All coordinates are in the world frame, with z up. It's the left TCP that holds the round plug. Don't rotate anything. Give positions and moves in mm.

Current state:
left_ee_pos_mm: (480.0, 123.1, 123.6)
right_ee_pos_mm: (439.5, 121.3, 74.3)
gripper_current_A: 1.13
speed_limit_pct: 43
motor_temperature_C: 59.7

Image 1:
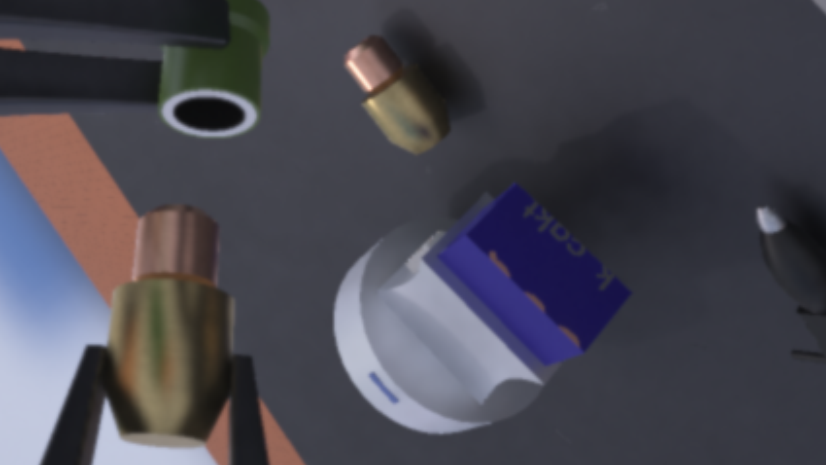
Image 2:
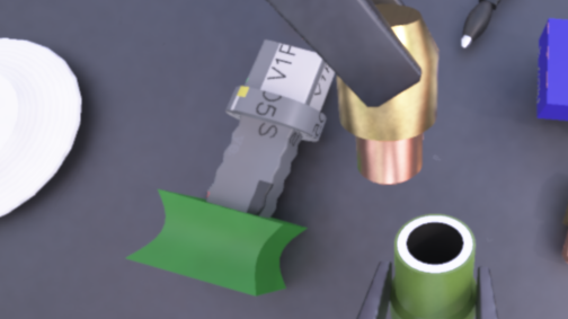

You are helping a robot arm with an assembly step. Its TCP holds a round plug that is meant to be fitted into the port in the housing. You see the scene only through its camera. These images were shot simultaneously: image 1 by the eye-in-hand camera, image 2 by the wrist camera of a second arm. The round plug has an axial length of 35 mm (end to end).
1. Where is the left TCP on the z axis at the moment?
123.6

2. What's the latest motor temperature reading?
59.7 C
